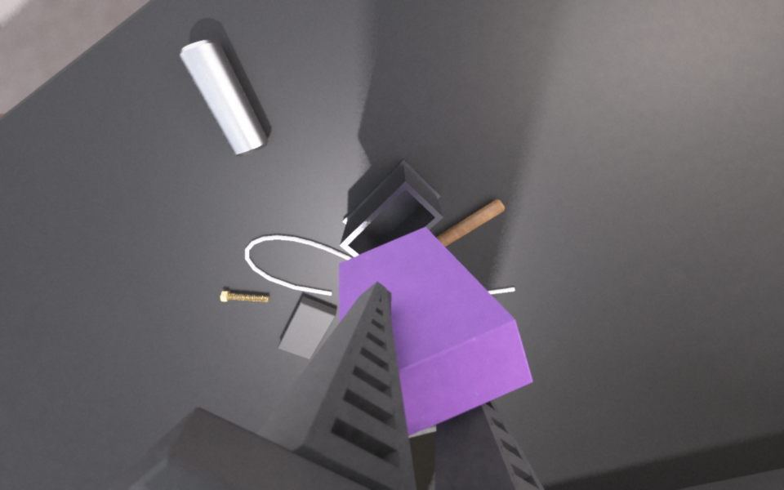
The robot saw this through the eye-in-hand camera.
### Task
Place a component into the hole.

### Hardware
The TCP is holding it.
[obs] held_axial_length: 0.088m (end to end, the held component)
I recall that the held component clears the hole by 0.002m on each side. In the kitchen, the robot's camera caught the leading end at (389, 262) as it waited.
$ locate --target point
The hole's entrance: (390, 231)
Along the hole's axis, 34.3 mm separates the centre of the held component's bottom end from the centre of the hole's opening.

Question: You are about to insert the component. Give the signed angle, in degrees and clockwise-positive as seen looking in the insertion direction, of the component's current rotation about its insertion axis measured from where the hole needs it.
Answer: +25.6°
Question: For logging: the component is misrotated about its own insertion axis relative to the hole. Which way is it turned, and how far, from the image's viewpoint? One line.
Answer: clockwise 25.6 degrees
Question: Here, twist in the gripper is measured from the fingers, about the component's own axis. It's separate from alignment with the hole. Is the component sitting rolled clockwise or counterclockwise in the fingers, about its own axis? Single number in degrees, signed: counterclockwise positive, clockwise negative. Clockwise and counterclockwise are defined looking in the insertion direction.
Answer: -25.8
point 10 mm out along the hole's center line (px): (390, 239)
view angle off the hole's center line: 27.4°
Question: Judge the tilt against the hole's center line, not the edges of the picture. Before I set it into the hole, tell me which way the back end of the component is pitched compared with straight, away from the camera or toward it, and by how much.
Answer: Toward the camera by 11.4°
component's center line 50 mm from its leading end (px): (410, 312)
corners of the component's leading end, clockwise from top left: (340, 263), (424, 227), (437, 262), (356, 296)
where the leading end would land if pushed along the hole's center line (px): (390, 231)
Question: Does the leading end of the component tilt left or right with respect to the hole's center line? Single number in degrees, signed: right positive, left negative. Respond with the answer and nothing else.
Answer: -8.9
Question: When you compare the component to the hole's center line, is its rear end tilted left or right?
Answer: right
